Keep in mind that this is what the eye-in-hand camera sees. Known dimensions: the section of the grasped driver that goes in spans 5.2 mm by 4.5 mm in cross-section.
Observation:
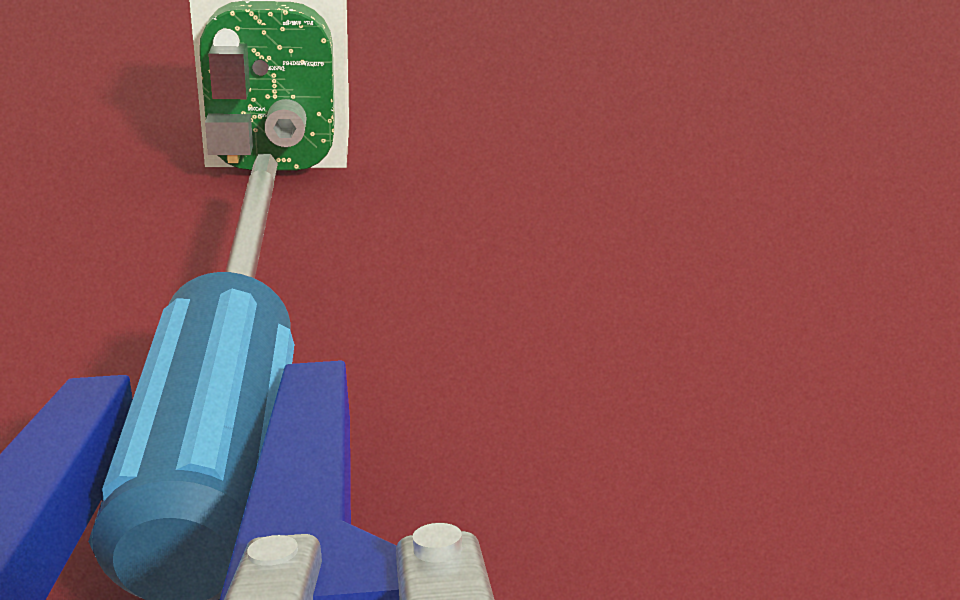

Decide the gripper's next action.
Twist the grasped driver 4° clockwise, as seen from its rear end. Shift the grasped driver 2.5 mm right. Then slide it straight in.
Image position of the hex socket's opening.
(284, 128)
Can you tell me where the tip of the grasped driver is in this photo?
(265, 163)
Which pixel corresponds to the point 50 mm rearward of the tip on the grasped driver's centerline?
(240, 272)
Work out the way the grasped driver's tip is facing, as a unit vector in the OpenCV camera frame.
[-0.08, -0.50, 0.86]
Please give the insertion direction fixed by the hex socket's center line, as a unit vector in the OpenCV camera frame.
[-0.08, -0.50, 0.86]
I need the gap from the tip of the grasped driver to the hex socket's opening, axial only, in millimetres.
24.0 mm
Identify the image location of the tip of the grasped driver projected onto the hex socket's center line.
(276, 167)
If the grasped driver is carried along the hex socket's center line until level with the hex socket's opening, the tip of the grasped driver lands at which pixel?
(274, 124)
